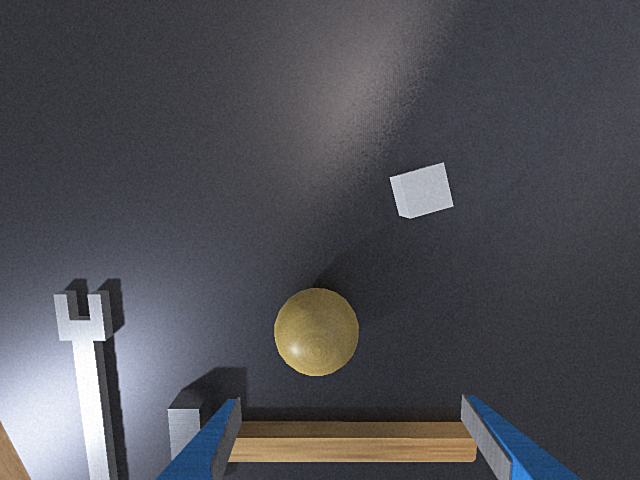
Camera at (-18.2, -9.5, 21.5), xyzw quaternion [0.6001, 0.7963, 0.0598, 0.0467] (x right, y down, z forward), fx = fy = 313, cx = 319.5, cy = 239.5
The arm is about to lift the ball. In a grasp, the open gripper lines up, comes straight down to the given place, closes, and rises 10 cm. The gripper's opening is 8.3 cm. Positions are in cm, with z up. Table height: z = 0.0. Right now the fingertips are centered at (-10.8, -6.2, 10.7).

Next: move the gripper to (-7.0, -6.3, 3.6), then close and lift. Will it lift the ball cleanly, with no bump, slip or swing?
No
